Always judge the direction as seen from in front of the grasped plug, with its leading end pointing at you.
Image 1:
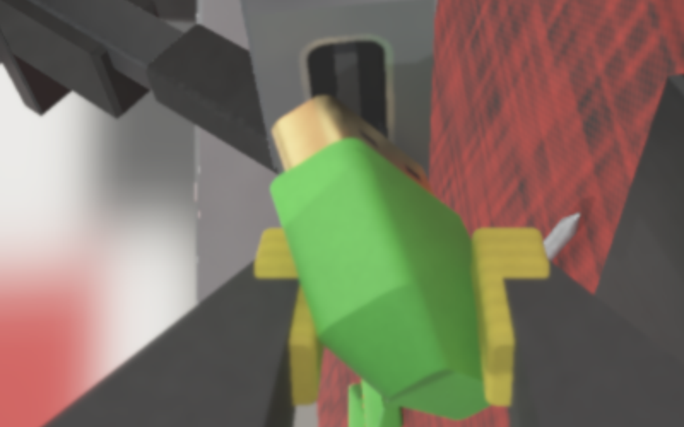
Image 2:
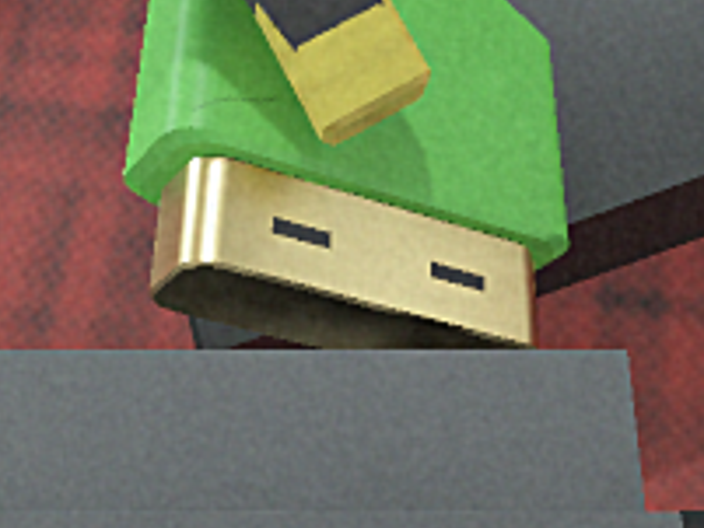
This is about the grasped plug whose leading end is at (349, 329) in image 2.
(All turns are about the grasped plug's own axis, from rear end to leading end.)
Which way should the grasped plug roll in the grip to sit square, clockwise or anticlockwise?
anticlockwise

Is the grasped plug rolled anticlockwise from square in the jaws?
no
